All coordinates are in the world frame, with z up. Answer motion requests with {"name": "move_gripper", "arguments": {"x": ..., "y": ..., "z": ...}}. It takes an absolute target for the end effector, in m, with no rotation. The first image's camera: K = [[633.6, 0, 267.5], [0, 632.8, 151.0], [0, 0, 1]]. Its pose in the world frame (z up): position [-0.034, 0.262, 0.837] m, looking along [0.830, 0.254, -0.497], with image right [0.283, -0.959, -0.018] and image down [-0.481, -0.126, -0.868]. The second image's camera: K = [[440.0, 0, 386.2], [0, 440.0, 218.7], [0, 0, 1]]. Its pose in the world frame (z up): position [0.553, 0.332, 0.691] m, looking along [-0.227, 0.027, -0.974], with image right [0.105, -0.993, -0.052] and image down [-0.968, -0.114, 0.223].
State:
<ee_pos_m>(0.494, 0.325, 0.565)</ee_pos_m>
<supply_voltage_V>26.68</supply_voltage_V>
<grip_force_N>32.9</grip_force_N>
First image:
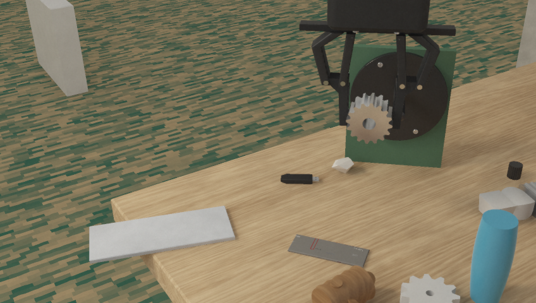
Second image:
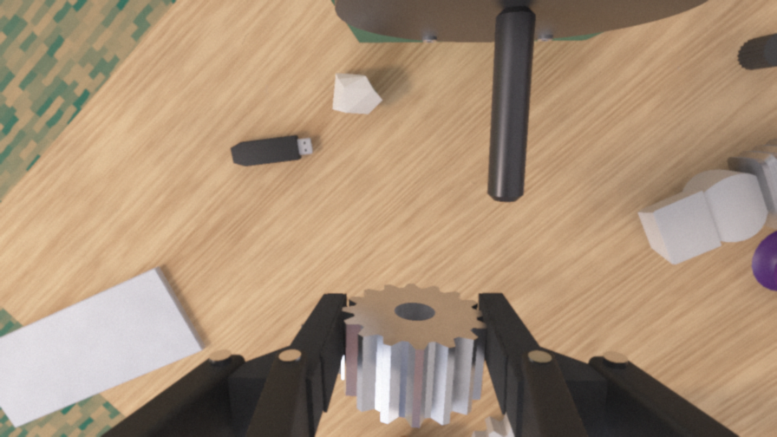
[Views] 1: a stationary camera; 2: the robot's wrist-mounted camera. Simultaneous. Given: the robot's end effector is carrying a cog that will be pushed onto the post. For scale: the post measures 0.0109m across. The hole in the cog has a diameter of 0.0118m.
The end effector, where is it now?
(0.494, 0.325, 0.565)
